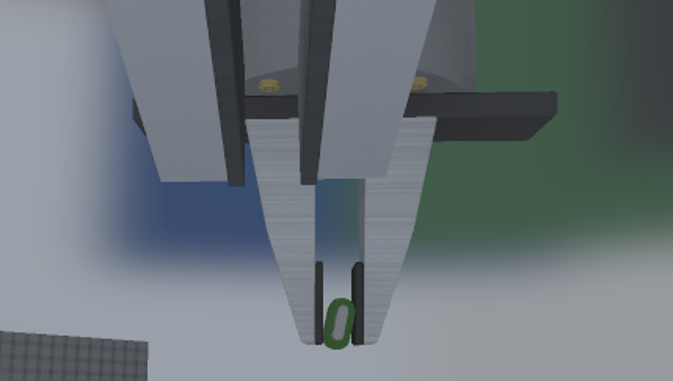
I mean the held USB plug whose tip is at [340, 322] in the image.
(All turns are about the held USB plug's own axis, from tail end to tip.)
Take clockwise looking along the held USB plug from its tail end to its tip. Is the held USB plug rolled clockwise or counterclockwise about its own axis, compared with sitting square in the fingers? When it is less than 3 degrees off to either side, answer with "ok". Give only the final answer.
counterclockwise
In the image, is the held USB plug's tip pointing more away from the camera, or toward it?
toward
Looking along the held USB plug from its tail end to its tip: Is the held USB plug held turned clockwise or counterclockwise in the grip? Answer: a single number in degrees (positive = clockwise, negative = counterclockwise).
-11
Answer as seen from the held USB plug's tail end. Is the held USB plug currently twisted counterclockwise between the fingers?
yes
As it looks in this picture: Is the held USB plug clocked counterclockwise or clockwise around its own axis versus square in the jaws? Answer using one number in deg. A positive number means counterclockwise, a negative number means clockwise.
-11
